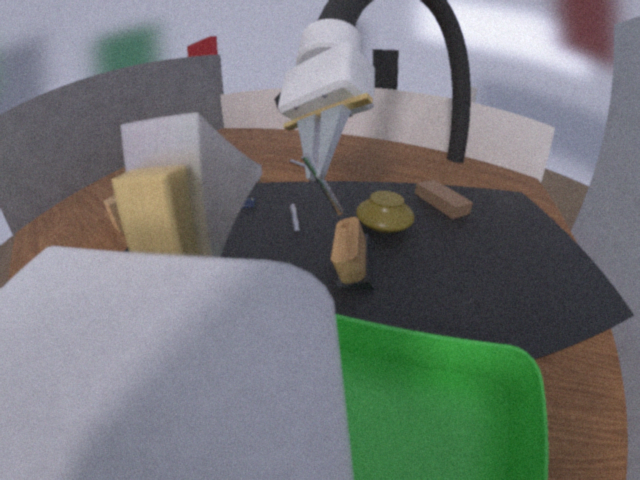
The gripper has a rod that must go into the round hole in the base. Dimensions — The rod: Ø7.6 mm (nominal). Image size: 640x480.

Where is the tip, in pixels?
(340, 214)
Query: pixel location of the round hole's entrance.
(345, 225)
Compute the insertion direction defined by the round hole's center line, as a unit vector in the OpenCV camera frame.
[0.37, 0.78, 0.50]
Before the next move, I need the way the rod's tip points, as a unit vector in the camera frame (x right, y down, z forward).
[0.48, 0.67, 0.57]
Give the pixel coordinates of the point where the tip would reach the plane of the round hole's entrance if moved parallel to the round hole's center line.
(345, 225)
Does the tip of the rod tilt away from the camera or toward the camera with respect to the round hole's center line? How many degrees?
6 degrees away
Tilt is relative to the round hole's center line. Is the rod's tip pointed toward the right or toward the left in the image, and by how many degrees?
Toward the right, 8°
